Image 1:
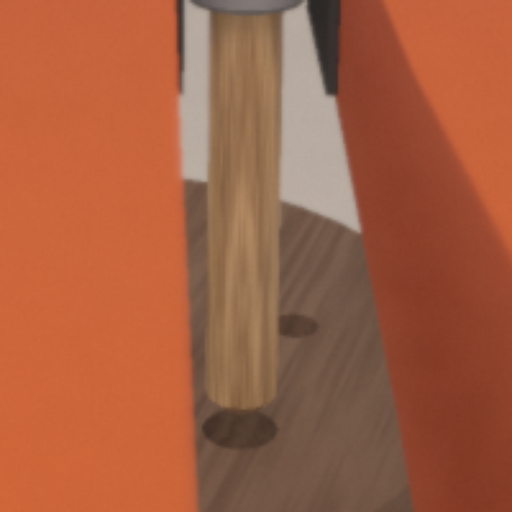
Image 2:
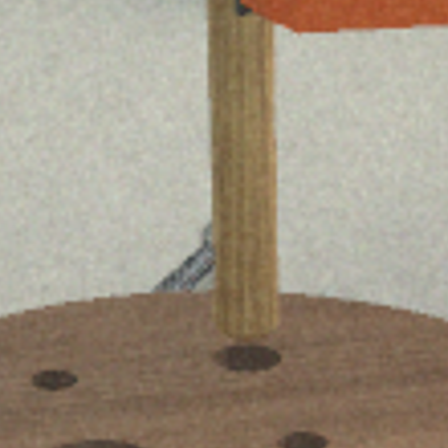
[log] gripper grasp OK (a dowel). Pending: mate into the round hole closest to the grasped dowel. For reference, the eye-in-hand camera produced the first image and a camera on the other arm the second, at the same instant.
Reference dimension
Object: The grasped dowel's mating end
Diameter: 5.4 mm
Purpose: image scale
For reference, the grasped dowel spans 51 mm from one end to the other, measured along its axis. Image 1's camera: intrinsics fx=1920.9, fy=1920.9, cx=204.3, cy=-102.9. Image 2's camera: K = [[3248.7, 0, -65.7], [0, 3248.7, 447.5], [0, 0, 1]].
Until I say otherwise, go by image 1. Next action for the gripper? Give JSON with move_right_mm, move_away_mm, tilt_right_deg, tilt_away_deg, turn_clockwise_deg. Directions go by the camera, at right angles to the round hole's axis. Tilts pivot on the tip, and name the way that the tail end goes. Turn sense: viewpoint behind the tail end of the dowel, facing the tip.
{"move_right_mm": -0.1, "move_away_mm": 0.0, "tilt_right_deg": 0, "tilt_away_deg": -2, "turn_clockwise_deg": 0}
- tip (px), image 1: (241, 400)
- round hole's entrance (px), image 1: (239, 428)
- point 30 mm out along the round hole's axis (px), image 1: (246, 65)
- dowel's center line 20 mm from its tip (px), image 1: (244, 158)
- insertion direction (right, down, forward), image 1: [-0.01, 0.96, 0.28]
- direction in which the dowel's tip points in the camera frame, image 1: [-0.01, 0.97, 0.26]
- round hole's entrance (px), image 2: (247, 358)
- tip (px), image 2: (247, 331)
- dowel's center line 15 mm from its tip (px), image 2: (243, 167)
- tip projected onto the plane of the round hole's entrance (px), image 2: (247, 357)
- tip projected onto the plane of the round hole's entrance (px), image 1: (240, 428)
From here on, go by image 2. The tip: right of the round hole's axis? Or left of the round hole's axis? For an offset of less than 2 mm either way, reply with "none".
none
